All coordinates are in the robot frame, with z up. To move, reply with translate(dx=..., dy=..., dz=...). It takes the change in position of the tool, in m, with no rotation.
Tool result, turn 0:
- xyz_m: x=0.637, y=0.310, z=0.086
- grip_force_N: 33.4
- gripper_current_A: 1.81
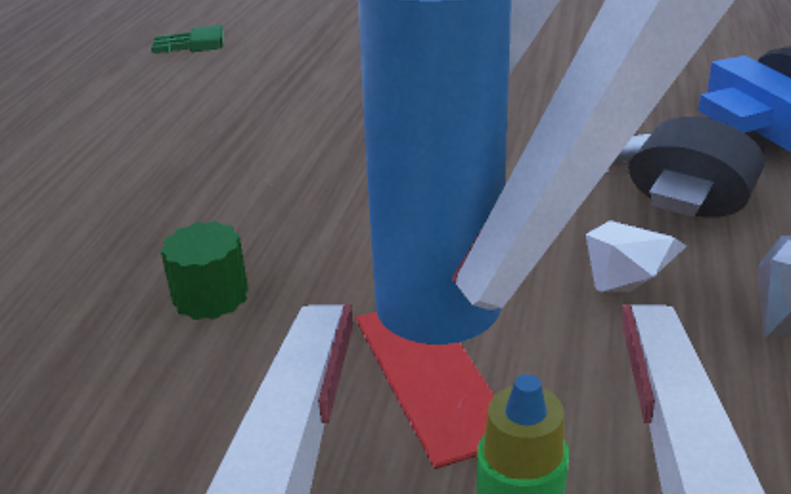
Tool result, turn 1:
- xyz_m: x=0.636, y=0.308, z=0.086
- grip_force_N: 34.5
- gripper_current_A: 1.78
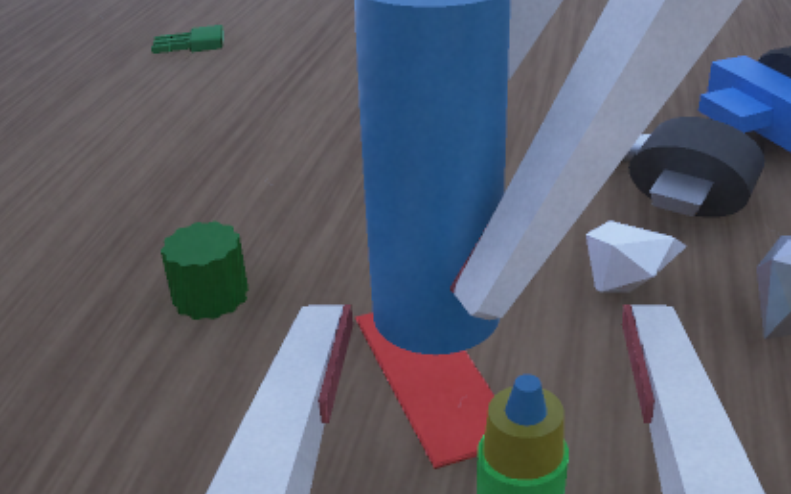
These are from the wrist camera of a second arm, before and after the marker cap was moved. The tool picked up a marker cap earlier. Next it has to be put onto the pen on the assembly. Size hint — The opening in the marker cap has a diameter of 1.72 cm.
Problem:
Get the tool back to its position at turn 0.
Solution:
translate(dx=0.001, dy=0.002, dz=0.000)
